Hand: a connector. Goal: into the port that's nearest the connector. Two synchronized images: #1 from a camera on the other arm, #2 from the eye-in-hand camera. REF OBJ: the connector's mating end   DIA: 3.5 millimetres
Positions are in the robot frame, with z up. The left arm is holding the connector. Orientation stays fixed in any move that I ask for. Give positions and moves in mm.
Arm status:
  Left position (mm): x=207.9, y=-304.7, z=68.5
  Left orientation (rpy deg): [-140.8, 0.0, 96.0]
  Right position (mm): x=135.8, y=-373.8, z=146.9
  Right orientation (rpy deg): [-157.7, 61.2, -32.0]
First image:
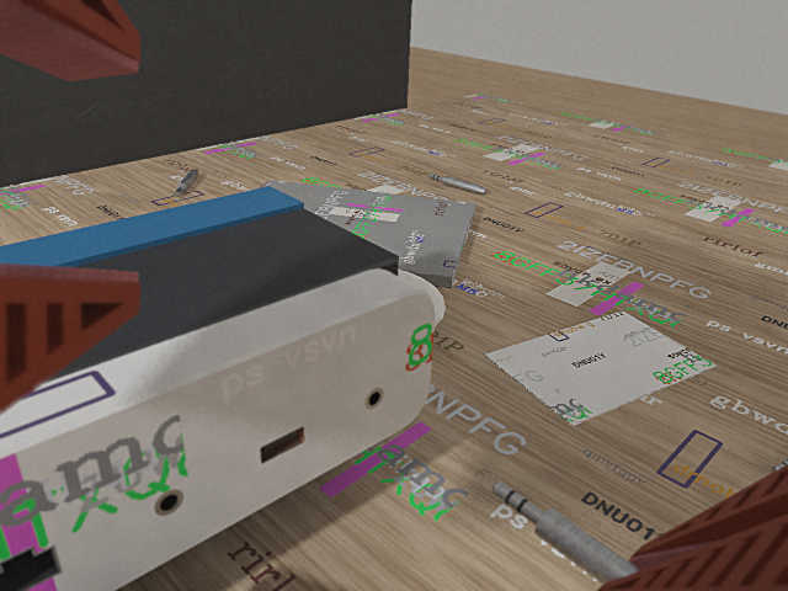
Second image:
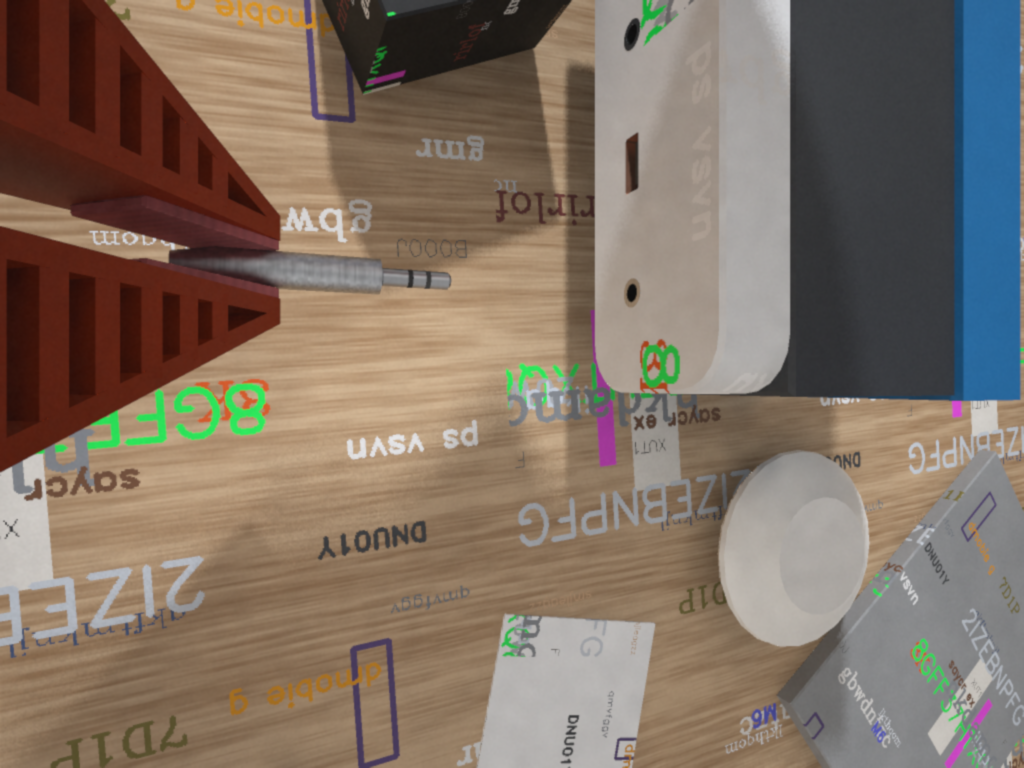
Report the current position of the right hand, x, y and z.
x=135.8, y=-373.8, z=146.9
